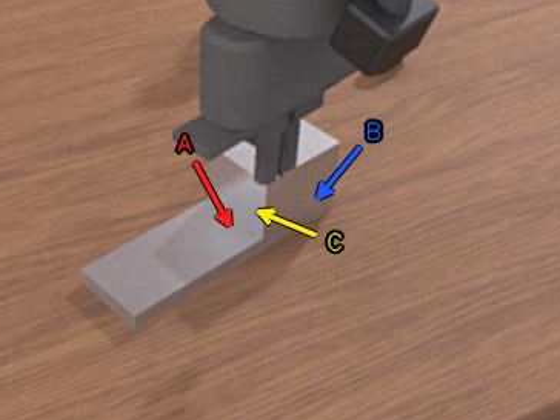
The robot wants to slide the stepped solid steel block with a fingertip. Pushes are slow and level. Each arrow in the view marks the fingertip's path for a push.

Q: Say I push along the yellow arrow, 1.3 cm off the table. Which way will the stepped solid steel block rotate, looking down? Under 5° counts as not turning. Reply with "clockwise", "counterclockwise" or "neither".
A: neither
